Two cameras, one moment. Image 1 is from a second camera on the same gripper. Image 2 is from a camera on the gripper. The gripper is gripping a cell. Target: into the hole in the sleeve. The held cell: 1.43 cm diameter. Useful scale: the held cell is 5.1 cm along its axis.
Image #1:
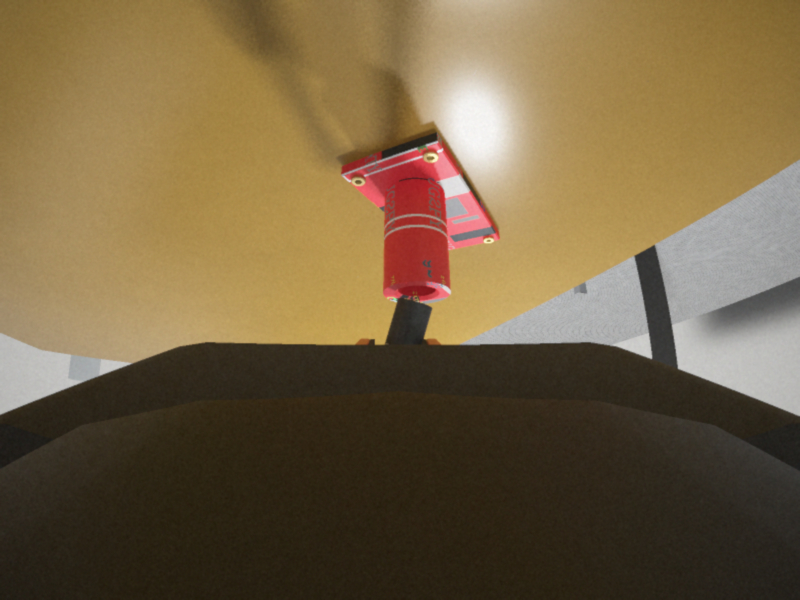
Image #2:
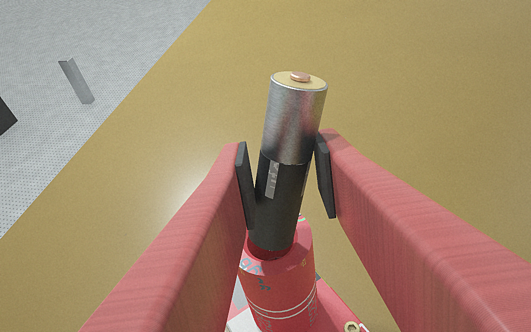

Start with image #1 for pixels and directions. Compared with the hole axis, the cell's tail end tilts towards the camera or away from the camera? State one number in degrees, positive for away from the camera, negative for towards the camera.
+11.3
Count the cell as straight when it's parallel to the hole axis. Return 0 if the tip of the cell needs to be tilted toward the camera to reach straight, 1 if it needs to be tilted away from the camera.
1
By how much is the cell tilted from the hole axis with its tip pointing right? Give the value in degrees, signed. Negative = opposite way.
+16.9
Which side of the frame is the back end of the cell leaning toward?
Left
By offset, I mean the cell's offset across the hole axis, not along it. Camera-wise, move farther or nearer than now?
Farther
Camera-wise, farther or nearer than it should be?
Nearer
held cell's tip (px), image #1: [415, 302]
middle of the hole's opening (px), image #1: [416, 293]
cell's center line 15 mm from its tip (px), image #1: [404, 338]
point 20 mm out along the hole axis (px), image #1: [417, 341]
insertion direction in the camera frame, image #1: [0.00, -0.96, 0.29]
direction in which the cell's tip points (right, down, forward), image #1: [0.28, -0.96, 0.08]
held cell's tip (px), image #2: [270, 235]
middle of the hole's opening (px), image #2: [269, 237]
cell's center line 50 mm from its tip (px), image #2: [299, 79]
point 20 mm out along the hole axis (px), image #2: [260, 196]
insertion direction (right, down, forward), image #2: [0.14, 0.72, 0.68]
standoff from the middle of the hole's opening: 4.8 mm
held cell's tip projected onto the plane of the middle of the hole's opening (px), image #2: [272, 244]
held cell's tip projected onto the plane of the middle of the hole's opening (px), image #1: [415, 291]
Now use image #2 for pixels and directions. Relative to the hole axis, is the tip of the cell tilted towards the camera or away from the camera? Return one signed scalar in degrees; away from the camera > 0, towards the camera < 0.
-10.4
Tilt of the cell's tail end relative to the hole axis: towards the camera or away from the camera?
away
